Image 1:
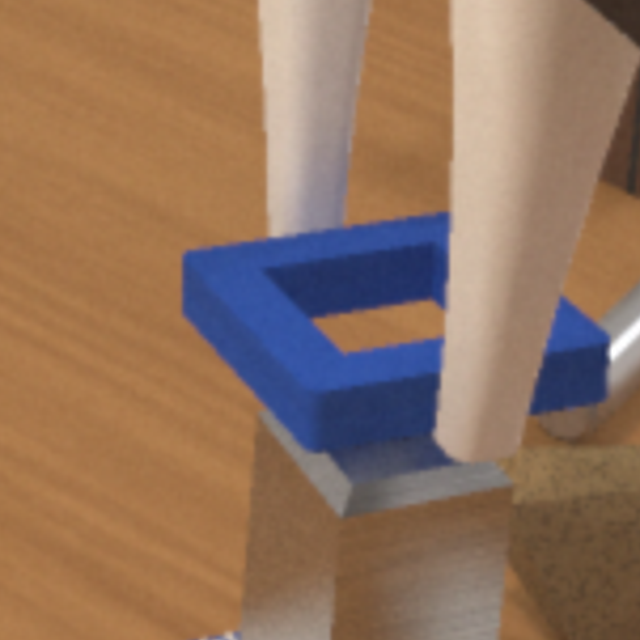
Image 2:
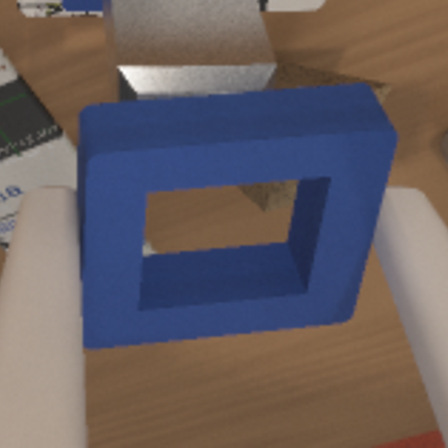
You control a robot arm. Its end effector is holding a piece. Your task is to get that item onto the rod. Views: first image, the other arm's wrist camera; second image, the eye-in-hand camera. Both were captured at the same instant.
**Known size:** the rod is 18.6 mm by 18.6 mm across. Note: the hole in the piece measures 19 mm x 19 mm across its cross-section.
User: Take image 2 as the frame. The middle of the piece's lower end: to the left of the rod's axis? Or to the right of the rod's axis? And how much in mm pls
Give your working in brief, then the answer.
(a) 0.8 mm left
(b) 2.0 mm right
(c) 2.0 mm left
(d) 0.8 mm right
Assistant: Leading end at (214, 193), rod at (196, 135)
Gap along the axis ≈ 7.8 mm
Pushed straight on, it lands at (203, 135)
Its miss has a component of 6.5 px to the right
Scale that way ≈ 8.36 px/mm
Offset = 6.5 / 8.36 = 0.8 mm
Final answer: d
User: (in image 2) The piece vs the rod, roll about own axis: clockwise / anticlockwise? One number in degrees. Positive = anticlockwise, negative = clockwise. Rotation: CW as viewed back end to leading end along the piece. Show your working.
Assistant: Across its leading end, its midline runs from (75, 206) to (350, 181)
Matched to the rod, that would run from (75, 209) to (350, 179)
So it's rolled about 2° clockwise
Final answer: -2
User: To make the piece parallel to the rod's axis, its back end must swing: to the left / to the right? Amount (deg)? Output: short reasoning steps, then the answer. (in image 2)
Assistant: Leading end at (214, 193)
10 mm back along its center line: (242, 280)
If it were straight, that would be at (232, 281)
The difference has a component of 9.6 px to the right
At about 9.91 px/mm, that's 9.6 / 9.91 = 1.0 mm
Its back end leans asin(1.0 / 10) = 6° that way, so its leading end points to the left
Final answer: 6° left
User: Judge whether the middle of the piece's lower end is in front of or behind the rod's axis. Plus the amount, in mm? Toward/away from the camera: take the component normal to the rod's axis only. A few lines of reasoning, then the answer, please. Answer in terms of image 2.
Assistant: Image 2: leading end at (214, 193), rod at (196, 135)
Image 1: leading end at (388, 355), rod at (385, 429)
Let g be the gap along the axis, d the offset away from image 2's camera, and s the offset to the right in image 2
s ≈ 0.8 mm
In image 2 it looks 6.1 mm out along the axis: 0.77 g + 0.64 d = 6.1
In image 1 it looks -0.4 mm across the axis (right is positive): 0.75 d - 0.66 s = -0.4
Solving: g = 7.8 mm, d = 0.2 mm
Final answer: 0.2 mm behind
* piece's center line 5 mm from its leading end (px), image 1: (390, 307)
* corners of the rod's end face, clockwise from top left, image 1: (285, 402), (417, 378), (488, 458), (352, 484)
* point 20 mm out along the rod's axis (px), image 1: (402, 248)
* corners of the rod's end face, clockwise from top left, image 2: (137, 93), (262, 90), (252, 176), (134, 178)
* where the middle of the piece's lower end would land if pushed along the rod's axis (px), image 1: (382, 425)
